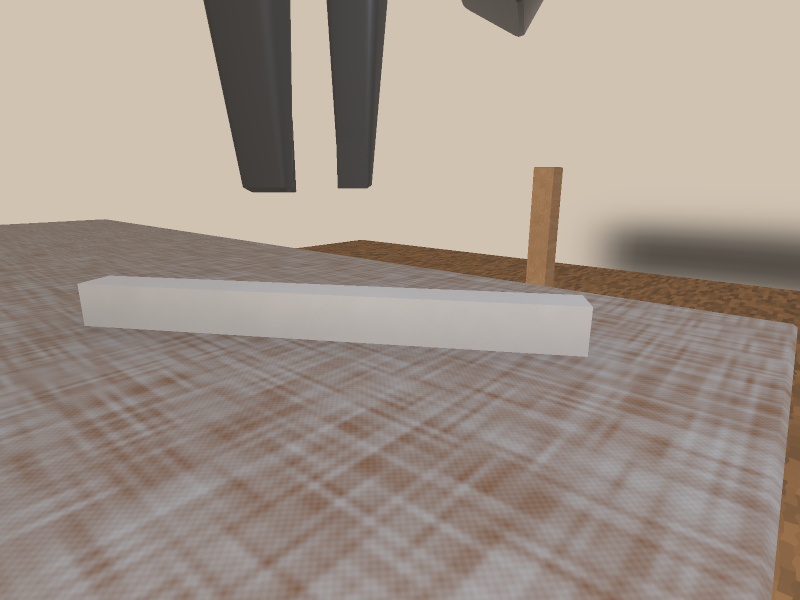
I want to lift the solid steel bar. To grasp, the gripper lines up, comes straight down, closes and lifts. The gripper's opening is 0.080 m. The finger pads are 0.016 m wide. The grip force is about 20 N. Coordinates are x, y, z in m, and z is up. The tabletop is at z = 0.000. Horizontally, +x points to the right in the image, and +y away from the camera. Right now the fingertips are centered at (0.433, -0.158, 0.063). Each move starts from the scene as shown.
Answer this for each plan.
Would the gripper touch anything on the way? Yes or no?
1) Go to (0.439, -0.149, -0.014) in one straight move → Yes
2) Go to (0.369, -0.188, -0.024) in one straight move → Yes
